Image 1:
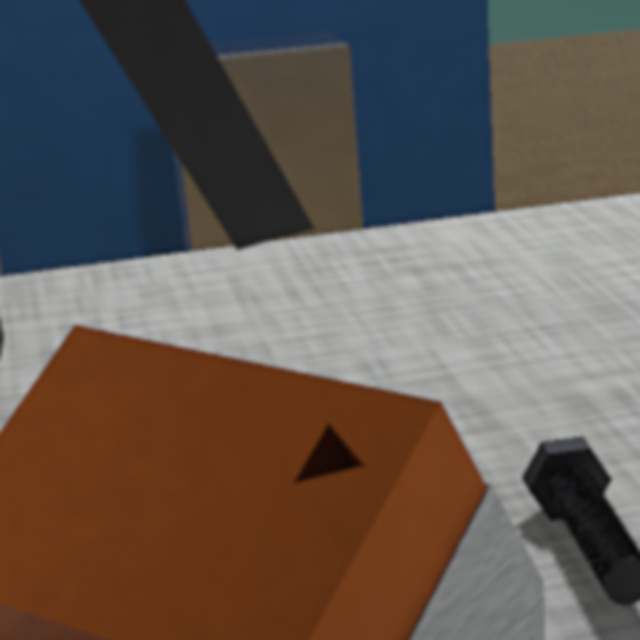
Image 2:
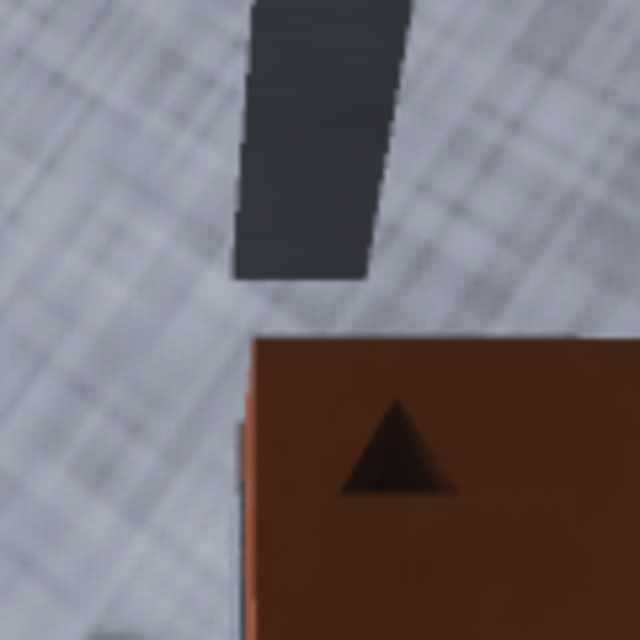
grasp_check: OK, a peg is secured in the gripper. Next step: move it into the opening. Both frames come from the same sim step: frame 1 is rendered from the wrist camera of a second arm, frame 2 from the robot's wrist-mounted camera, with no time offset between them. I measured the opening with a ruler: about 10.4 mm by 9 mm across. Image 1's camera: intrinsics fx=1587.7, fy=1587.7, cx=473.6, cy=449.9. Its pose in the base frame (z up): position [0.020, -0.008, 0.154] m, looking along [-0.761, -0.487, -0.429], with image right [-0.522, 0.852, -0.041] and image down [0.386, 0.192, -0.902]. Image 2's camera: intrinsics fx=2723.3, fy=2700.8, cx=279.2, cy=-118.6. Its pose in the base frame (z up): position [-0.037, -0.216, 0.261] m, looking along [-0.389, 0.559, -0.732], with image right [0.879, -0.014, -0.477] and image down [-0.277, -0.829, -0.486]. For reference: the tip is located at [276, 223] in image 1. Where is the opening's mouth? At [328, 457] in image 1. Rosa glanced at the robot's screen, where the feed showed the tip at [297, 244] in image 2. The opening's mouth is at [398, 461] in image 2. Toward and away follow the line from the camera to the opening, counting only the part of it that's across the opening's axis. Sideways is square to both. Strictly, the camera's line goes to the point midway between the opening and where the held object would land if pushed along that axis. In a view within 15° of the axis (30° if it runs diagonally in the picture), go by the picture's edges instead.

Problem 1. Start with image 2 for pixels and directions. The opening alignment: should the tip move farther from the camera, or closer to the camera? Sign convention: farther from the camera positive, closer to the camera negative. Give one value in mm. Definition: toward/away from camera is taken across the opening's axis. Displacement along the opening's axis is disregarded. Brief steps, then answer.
Image 2: tip at [297, 244], opening at [398, 461]
Image 1: tip at [276, 223], opening at [328, 457]
Let g be the gap along the axis, d the offset away from image 2's camera, and s the offset to the right in image 2
s ≈ -10.7 mm
In image 2 it looks 13.8 mm out along the axis: 0.38 g + 0.92 d + 0.05 s = 13.8
In image 1 it looks 26.7 mm out along the axis: 0.68 g - 0.67 d - 0.3 s = 26.7
Solving: g = 35.5 mm, d = 0.9 mm
Answer: -0.9

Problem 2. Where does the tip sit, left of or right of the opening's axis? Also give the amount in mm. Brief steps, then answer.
Tip at [297, 244], opening at [398, 461]
Gap along the axis ≈ 35.4 mm
Pushed straight in, it lands at [275, 429]
Its miss has a component of 126.3 px left
Scale that way ≈ 11.78 px/mm
Offset = 126.3 / 11.78 = 10.7 mm
Answer: left, 10.7 mm
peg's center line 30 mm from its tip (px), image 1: [161, 28]
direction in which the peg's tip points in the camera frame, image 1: [0.31, 0.57, 0.76]
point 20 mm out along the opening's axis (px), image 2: [419, 365]
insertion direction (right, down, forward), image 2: [-0.05, 0.56, 0.83]
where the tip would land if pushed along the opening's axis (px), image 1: [380, 400]

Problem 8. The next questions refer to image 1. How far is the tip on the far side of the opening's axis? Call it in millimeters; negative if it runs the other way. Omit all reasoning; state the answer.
3.8
